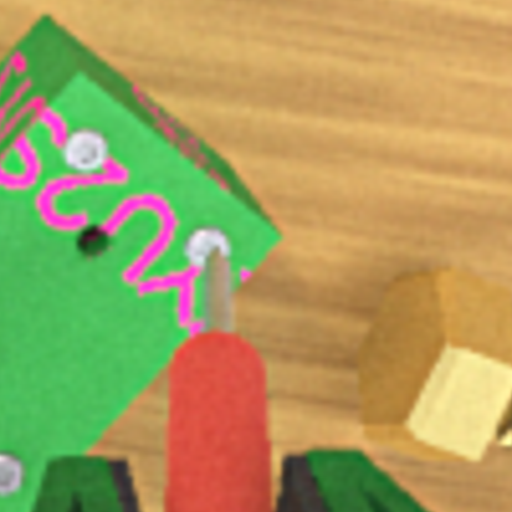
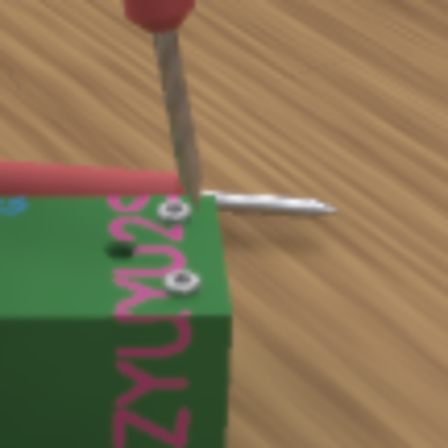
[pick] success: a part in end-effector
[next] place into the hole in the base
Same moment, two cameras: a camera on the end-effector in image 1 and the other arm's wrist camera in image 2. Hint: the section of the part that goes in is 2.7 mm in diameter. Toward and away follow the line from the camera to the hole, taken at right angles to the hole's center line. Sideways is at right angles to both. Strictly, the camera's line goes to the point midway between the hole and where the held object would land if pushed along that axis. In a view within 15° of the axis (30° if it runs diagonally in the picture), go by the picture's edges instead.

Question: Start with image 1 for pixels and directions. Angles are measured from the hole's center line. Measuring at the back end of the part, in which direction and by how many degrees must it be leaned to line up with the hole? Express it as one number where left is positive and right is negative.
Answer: -13°
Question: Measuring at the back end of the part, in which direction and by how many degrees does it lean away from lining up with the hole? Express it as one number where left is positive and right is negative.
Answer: +13°
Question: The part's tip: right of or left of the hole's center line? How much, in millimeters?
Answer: 10.0 mm right
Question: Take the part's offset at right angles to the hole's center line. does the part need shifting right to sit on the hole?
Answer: no
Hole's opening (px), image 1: [94, 243]
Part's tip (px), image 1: [216, 248]
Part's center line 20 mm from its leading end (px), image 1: [217, 351]
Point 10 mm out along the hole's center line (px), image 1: [114, 285]
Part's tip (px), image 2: [197, 209]
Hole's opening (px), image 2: [120, 250]
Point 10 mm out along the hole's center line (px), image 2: [121, 177]
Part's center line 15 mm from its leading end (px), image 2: [174, 86]
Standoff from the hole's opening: 8.8 mm
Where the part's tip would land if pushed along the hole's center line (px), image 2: [194, 274]
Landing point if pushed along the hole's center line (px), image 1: [194, 213]
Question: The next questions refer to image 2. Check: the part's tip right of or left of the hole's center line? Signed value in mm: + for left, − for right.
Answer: -8.9
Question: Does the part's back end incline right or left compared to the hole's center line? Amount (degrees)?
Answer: 11° left
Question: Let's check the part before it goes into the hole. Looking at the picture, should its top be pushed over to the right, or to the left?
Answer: Right
